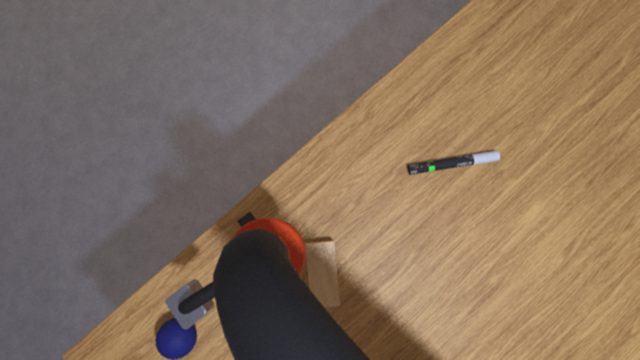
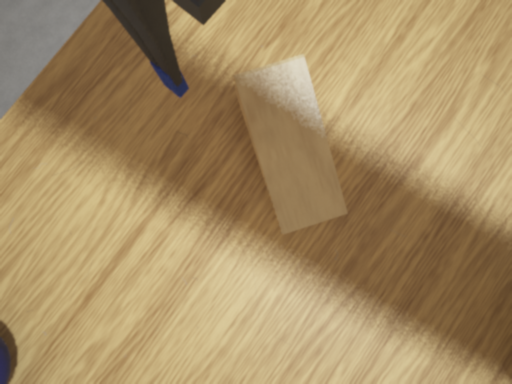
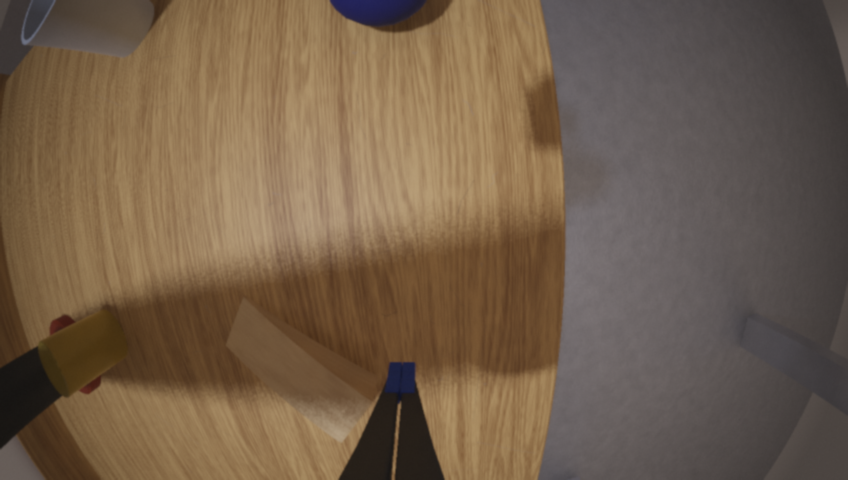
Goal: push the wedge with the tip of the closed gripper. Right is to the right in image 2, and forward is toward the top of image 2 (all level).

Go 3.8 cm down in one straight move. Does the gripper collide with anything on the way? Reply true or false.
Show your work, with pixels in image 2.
Path of the gripper's tip: (176, 86) to (190, 111)
Height above the table: 3.2 cm to -0.6 cm
After 3.2 cm, a finger hits the table at (192, 117).
Answer: true
